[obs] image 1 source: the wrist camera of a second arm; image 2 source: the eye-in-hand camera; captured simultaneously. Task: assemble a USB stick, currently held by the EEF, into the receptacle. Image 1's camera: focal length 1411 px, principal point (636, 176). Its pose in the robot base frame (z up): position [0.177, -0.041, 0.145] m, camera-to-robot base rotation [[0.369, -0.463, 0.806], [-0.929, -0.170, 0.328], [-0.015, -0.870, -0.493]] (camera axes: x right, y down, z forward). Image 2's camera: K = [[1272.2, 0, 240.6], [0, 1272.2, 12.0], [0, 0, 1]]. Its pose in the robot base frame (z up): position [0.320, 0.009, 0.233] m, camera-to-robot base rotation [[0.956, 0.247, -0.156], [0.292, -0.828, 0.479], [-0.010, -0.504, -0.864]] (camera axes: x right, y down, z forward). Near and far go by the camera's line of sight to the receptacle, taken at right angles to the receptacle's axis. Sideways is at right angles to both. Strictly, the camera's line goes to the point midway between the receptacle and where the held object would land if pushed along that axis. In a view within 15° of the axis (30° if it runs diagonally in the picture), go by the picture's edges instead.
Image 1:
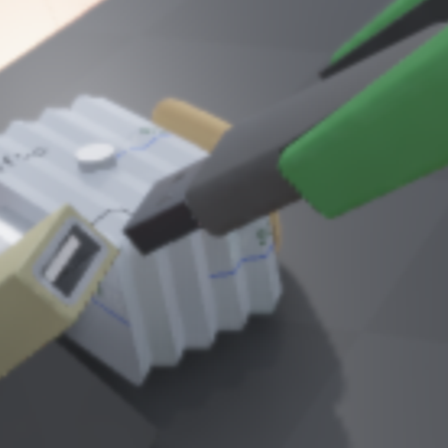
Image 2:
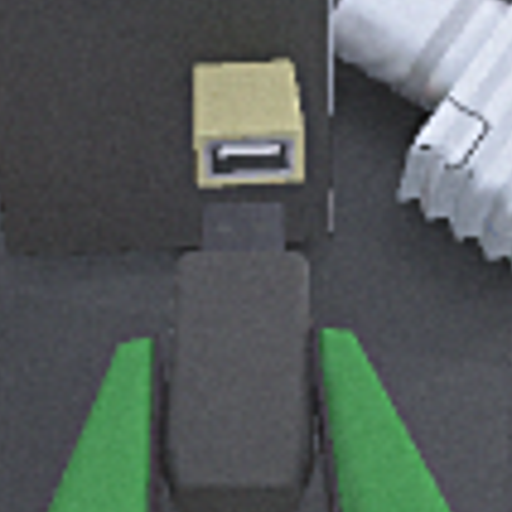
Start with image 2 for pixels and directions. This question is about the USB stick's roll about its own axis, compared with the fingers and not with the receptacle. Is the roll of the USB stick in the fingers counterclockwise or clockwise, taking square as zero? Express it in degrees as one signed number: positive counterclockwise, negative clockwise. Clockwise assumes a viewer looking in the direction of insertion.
0

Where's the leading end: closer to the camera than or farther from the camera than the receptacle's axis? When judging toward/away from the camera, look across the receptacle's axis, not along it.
Farther

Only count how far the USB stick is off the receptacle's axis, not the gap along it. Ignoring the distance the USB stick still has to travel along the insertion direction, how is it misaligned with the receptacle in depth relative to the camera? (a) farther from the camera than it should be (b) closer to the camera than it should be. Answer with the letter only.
a

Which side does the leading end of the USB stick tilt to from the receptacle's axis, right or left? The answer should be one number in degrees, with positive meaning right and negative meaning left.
4

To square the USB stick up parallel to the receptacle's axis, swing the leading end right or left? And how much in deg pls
4° left

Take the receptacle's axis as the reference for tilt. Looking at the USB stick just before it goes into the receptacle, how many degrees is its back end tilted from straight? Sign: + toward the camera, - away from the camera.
-8°
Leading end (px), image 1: (148, 218)
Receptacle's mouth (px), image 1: (71, 260)
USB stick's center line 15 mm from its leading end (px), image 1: (239, 174)
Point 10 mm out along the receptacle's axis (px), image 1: (122, 221)
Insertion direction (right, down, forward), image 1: [-0.79, 0.52, 0.32]
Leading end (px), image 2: (243, 213)
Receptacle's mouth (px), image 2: (249, 158)
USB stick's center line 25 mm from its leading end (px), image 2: (240, 336)
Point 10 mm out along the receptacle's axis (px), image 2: (252, 190)
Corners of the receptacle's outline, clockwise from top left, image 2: (210, 146), (288, 142), (288, 169), (211, 173)
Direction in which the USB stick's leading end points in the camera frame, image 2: [0.02, -0.52, 0.85]
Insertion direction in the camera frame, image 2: [-0.03, -0.39, 0.92]
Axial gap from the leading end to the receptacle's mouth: 14.2 mm
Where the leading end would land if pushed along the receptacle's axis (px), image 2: (240, 166)
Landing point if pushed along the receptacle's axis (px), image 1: (75, 273)
